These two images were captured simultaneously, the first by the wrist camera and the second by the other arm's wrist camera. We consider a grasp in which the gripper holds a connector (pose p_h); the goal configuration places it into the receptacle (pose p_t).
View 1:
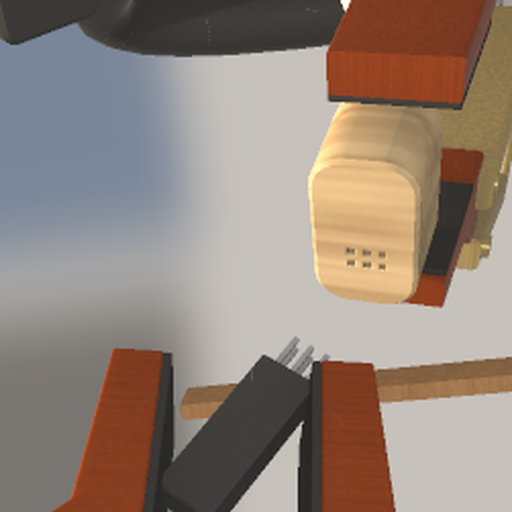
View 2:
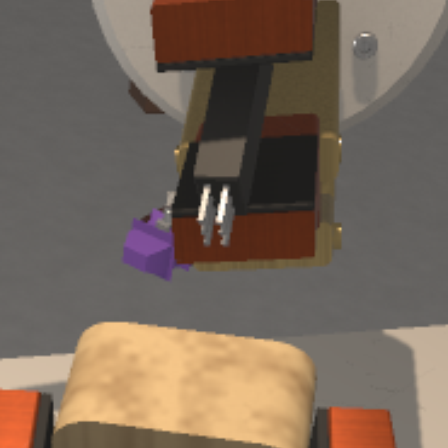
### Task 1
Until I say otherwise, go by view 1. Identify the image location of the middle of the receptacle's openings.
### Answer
(366, 259)
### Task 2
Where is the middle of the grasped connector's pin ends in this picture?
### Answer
(311, 352)
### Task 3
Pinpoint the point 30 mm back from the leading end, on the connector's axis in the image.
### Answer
(183, 509)
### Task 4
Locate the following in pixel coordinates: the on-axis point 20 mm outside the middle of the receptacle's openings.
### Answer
(333, 355)
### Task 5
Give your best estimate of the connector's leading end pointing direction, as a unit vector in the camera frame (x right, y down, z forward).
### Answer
[0.60, -0.72, 0.34]
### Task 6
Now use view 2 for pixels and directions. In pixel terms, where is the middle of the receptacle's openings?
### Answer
(229, 383)
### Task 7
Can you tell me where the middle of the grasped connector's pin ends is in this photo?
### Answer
(213, 233)
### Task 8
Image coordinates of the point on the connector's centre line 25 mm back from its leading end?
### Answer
(243, 76)
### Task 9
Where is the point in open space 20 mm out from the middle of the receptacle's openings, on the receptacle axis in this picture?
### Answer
(248, 271)
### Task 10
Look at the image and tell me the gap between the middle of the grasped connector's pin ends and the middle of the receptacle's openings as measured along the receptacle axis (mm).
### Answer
24.5 mm
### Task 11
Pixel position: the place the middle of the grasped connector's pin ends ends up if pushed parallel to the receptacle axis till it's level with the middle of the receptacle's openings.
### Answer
(186, 367)
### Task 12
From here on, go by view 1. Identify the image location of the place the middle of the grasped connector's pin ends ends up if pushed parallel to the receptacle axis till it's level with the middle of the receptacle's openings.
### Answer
(355, 233)
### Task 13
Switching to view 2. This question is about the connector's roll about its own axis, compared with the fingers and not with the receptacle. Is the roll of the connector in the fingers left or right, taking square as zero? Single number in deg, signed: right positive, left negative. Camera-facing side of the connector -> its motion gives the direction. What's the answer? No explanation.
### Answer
3
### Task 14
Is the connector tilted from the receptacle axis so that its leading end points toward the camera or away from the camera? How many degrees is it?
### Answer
away, 18 degrees
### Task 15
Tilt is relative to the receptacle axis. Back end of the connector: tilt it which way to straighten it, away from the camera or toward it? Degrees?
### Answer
Away from the camera, 18°
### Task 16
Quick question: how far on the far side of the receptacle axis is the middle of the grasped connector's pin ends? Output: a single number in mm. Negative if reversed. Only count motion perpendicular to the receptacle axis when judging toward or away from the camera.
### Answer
-1.4
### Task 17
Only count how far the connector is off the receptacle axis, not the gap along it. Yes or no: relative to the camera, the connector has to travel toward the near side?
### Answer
No
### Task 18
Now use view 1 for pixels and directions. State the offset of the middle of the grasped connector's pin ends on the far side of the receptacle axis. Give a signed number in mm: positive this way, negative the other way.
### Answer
-4.7
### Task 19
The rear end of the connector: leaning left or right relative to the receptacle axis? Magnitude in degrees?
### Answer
left, 17 degrees
